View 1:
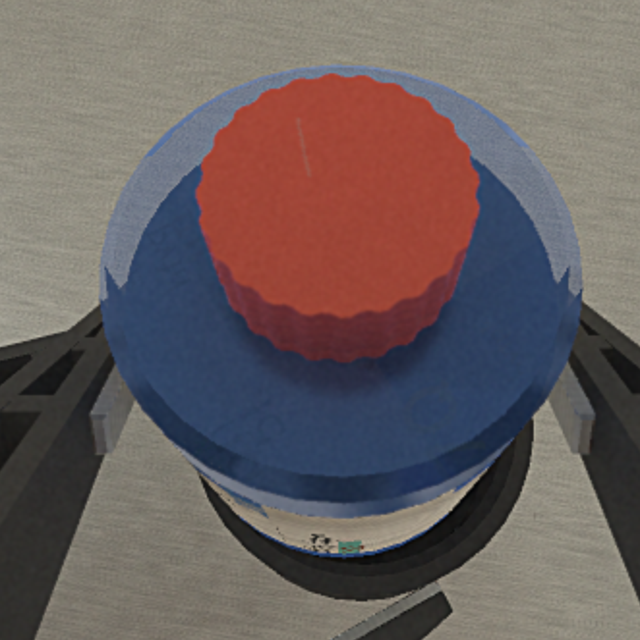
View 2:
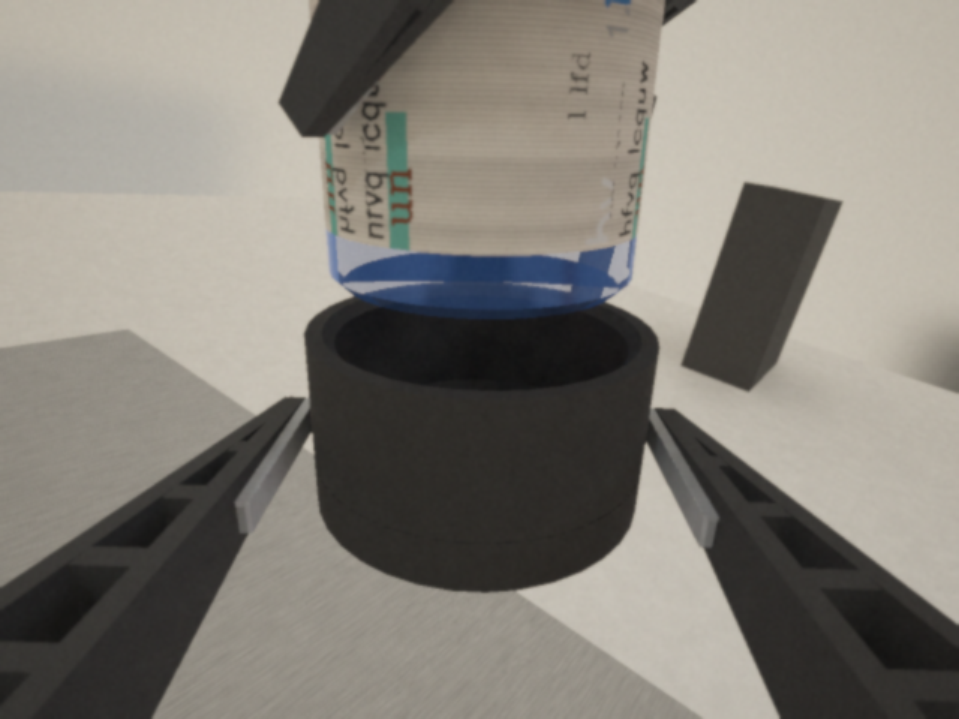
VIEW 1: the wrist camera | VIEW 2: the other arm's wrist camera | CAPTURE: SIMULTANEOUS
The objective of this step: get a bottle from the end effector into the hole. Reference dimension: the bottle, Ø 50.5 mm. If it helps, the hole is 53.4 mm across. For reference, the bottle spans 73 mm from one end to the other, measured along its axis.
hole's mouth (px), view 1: (360, 408)
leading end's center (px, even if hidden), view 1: (340, 401)
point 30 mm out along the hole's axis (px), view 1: (364, 359)
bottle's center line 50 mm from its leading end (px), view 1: (338, 288)
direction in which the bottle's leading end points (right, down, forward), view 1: [0.03, 0.45, 0.89]
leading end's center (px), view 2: (480, 277)
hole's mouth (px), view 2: (482, 325)
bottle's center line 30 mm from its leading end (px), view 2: (484, 86)
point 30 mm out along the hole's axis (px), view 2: (487, 153)
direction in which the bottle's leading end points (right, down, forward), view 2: [-0.02, 0.93, 0.37]
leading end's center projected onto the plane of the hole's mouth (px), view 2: (479, 332)
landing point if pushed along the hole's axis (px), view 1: (340, 415)

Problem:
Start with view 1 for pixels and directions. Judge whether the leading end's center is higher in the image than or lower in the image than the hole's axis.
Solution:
lower

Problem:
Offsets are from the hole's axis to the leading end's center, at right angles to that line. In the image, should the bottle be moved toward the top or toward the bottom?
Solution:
Top

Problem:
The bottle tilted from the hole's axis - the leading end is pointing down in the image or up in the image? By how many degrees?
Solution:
0°

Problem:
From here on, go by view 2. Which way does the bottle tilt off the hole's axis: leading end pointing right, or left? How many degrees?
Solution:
0°

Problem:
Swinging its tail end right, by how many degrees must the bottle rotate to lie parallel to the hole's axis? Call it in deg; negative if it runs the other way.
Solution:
0
